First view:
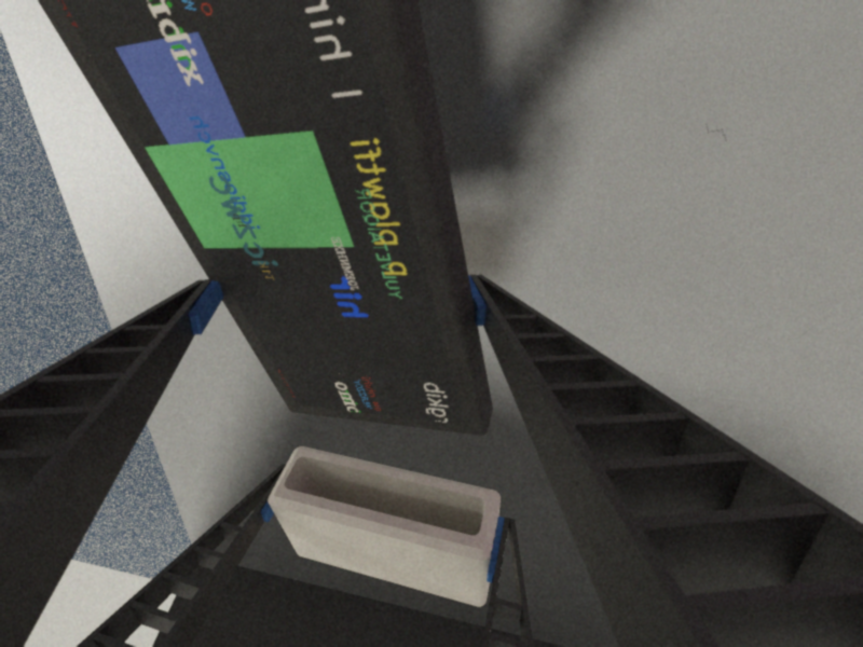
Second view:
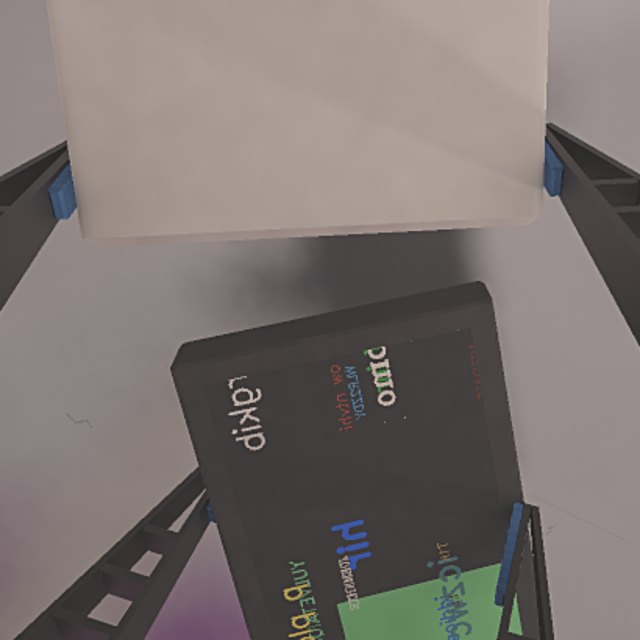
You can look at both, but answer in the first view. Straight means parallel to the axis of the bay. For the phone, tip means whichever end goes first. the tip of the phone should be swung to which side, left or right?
left

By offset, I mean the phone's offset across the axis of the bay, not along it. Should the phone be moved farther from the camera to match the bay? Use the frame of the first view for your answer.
No

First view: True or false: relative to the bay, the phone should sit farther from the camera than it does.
False

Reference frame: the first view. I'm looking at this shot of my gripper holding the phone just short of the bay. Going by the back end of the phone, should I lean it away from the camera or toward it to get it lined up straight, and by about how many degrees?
Toward the camera, 4°

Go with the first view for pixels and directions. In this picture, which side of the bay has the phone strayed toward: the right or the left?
It has strayed toward the right.

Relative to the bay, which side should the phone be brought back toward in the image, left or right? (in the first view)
Left

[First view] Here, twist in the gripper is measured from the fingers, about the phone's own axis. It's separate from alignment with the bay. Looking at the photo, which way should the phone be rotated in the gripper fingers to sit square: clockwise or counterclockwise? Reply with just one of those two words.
counterclockwise

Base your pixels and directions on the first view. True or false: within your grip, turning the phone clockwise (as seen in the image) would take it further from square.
True

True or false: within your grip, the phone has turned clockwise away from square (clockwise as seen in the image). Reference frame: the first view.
True
